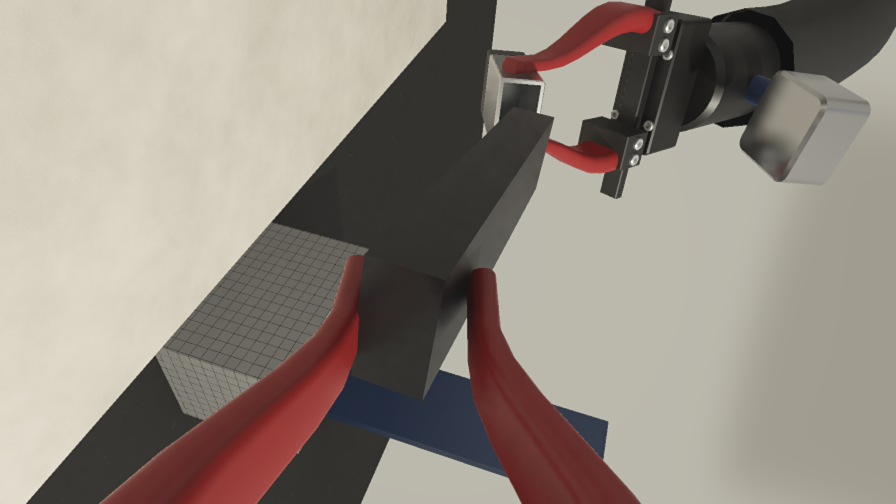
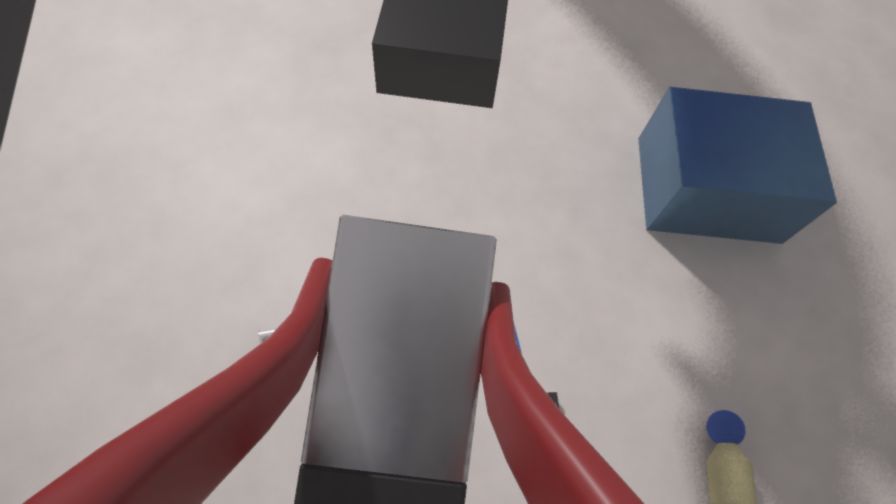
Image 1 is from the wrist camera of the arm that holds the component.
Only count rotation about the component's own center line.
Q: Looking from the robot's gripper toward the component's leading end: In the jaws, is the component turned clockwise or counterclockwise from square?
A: clockwise

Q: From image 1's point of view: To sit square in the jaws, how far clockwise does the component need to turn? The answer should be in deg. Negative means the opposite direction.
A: -3
